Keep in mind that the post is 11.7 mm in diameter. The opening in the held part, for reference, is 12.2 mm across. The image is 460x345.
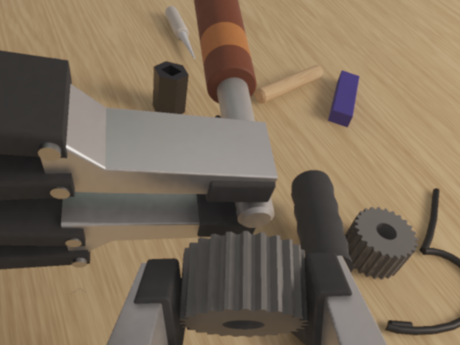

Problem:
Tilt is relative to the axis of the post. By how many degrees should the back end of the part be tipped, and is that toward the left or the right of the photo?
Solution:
9°, toward the right.

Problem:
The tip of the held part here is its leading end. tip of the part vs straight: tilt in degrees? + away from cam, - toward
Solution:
-3°

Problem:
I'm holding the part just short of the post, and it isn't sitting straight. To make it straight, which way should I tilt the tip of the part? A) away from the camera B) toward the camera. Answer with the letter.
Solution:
A

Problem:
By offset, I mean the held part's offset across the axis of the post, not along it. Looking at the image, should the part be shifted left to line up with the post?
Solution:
No

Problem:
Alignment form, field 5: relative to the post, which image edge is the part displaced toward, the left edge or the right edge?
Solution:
Left edge

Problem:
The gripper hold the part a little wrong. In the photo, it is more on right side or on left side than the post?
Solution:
Left side

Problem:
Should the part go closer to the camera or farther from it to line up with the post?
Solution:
Closer

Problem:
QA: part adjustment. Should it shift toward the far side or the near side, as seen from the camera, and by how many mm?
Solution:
Near side, 2.0 mm
